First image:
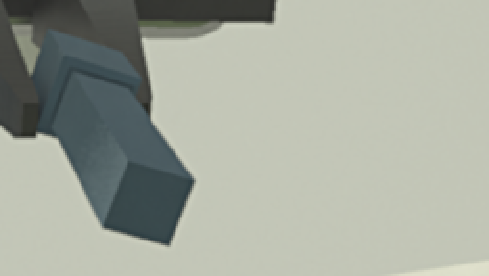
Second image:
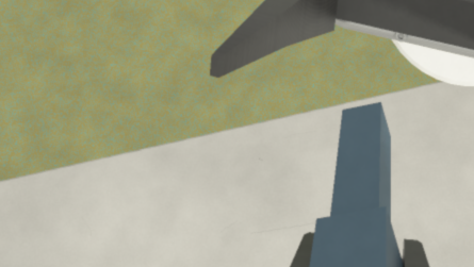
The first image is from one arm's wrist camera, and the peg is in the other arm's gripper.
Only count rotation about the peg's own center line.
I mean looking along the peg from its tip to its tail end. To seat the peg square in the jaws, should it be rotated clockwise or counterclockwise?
counterclockwise
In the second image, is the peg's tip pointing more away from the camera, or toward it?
away
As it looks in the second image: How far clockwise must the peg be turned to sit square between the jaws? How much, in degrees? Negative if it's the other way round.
17
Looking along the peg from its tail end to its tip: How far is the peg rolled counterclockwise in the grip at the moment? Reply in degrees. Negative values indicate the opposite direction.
17
